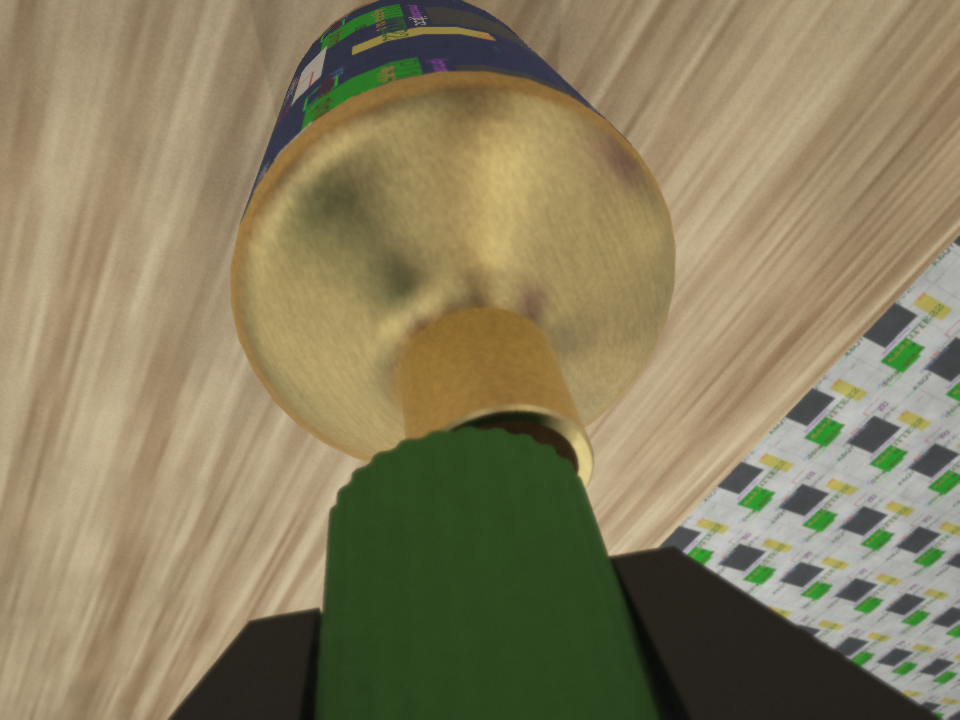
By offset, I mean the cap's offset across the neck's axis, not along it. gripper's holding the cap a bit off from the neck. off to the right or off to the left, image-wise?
to the left
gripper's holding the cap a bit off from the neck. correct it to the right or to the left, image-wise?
to the right
